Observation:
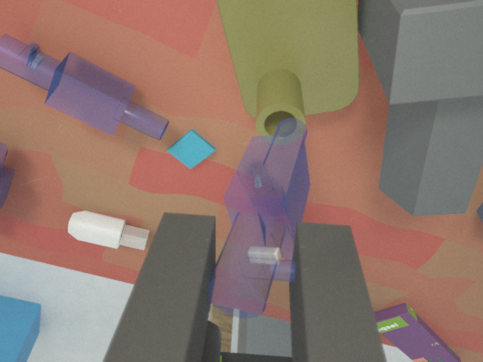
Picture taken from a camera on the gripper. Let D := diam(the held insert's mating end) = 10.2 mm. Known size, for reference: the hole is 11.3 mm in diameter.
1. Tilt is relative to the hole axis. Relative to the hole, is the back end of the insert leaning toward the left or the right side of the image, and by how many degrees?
Toward the left side, 12 degrees

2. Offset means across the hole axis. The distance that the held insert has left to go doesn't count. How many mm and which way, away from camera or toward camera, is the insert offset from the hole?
1.3 mm toward the camera.

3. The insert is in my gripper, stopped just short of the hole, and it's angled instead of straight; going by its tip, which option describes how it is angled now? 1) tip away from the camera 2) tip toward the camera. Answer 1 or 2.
1

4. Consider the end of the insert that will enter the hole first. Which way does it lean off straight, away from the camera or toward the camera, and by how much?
Away from the camera, 6°

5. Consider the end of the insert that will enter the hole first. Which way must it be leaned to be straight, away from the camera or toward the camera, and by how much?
Toward the camera, 6°

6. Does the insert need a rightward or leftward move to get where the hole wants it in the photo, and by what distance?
Leftward, 4.0 mm

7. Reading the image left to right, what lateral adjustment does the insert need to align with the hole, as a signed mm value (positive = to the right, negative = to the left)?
-4.0 mm

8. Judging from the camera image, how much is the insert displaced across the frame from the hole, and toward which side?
4.0 mm toward the right
